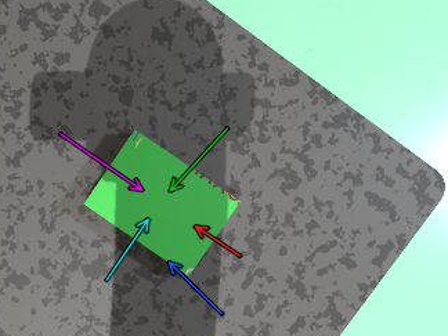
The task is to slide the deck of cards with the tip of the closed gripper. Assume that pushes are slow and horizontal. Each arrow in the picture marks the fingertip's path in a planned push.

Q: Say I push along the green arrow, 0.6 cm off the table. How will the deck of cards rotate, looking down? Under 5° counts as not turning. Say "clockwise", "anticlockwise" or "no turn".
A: no turn
